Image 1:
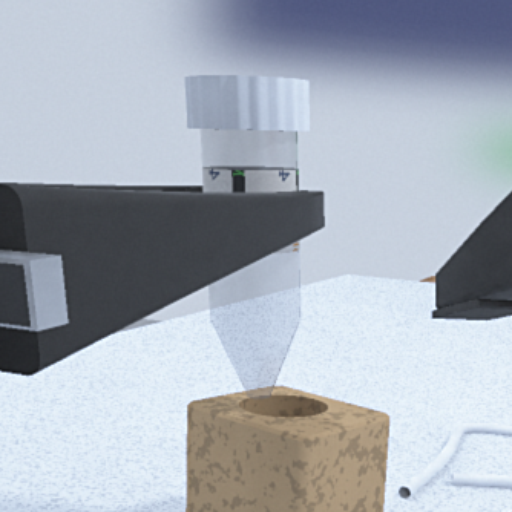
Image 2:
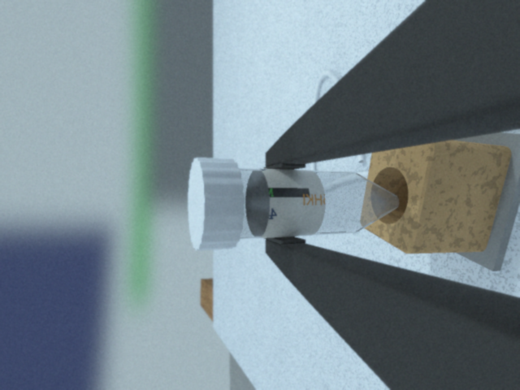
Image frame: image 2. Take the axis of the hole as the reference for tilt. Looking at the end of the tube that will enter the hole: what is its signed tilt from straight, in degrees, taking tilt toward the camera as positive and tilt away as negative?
-5°
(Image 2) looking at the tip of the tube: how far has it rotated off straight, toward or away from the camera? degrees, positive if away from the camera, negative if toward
+5°
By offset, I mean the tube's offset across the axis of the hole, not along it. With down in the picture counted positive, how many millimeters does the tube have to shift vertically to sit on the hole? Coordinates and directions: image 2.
-2.8 mm
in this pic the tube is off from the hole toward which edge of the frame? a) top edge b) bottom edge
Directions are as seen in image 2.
b
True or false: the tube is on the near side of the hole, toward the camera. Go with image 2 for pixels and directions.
True
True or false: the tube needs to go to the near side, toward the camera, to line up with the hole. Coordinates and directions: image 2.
False
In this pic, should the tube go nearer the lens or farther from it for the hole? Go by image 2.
Farther
